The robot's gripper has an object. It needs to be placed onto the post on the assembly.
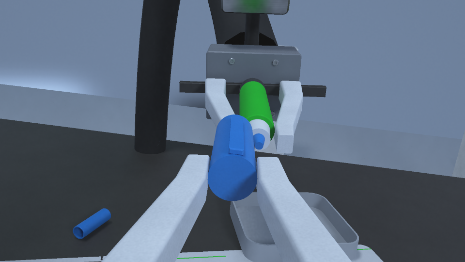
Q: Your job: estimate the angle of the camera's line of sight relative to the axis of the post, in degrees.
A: 24°

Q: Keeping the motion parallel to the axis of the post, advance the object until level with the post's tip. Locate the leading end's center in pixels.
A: (234, 127)

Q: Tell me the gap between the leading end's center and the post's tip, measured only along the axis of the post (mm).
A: 5.6 mm

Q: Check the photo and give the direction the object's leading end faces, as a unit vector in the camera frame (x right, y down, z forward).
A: [0.02, -0.31, 0.95]

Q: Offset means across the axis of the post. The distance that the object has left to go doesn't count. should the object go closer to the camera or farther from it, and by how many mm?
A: farther from the camera, 10.8 mm

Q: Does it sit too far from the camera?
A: No.

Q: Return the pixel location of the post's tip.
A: (259, 145)

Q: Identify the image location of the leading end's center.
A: (234, 131)

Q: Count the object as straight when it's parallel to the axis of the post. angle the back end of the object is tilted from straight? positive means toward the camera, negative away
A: +3°

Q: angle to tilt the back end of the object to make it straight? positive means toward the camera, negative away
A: -3°

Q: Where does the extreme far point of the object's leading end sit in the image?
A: (235, 148)

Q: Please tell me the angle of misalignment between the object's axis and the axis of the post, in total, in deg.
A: 3°
